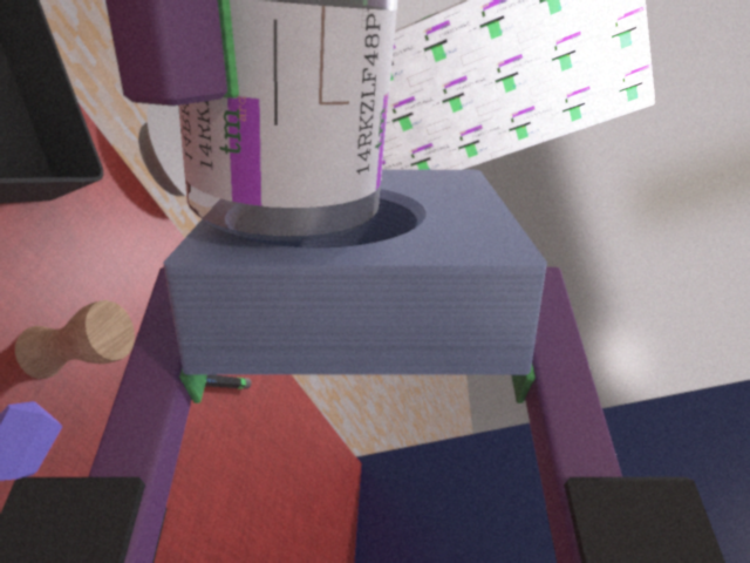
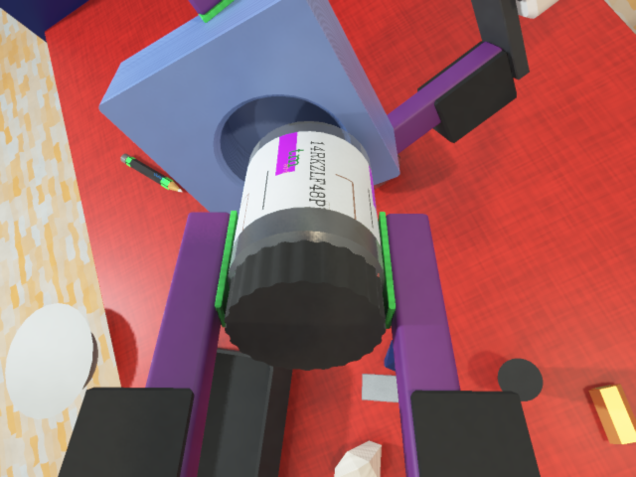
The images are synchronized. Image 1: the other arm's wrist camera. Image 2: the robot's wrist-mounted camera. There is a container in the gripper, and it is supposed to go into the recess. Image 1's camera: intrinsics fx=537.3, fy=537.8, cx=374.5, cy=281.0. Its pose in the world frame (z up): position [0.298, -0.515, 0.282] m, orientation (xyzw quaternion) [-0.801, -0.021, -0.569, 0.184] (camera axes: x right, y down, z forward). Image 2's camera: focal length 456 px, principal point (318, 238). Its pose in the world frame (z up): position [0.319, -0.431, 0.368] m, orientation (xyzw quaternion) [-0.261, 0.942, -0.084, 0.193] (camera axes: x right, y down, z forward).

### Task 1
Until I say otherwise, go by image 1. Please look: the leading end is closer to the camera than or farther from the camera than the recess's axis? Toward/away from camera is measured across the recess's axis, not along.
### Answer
closer

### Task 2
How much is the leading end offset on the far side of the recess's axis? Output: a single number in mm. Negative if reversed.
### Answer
-4.3

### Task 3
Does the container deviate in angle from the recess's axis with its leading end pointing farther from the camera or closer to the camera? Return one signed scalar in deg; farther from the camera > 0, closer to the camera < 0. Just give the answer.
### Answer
3
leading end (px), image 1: (285, 206)
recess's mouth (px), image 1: (326, 211)
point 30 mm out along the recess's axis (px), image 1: (321, 74)
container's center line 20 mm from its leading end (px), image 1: (285, 114)
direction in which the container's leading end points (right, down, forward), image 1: [-0.08, 0.88, 0.47]
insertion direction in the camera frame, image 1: [0.00, 0.90, 0.43]
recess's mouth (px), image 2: (283, 154)
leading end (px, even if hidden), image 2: (309, 171)
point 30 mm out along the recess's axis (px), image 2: (277, 222)
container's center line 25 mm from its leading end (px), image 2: (308, 222)
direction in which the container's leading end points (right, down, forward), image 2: [0.01, -0.72, 0.70]
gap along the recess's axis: 2.8 mm
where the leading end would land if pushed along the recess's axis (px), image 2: (309, 165)
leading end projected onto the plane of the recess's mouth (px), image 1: (286, 218)

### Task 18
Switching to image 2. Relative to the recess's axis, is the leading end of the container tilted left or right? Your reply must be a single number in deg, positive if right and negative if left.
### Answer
0
